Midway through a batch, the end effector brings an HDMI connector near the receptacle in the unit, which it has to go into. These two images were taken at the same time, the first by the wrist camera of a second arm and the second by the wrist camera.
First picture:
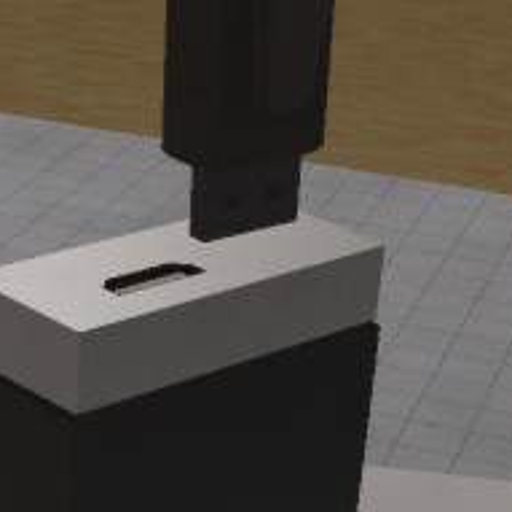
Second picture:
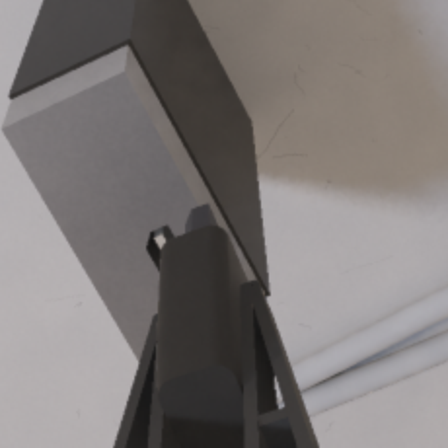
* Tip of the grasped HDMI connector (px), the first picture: (238, 227)
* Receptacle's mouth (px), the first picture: (150, 277)
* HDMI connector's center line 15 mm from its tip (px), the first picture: (245, 98)
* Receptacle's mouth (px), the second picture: (174, 267)
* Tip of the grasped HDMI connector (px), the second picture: (211, 245)
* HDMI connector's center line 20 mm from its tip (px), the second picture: (213, 334)
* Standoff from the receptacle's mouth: 8 mm
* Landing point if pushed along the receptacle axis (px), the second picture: (210, 217)
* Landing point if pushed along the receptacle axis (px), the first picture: (233, 291)

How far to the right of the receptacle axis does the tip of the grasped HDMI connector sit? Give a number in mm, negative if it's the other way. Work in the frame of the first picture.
10

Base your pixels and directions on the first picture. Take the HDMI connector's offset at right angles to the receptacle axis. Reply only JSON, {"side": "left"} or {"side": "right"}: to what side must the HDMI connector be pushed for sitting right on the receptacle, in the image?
{"side": "left"}

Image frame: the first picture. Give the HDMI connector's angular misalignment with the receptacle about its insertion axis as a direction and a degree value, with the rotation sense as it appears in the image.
clockwise 5 deg

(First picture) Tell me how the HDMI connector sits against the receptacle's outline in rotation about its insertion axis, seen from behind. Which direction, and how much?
Clockwise, 5 degrees

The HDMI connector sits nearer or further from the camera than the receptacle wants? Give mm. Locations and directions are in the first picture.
Nearer, 3 mm.

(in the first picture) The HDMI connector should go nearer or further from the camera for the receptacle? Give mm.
Further, 3 mm.

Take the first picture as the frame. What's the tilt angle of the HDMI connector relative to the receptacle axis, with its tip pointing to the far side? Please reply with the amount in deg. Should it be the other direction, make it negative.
1

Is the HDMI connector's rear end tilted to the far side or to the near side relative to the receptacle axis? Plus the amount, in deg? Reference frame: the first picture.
1 degree to the near side

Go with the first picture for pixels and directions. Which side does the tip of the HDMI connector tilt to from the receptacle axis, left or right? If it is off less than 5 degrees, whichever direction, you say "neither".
neither

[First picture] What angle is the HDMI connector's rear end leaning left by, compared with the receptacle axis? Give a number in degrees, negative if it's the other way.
1
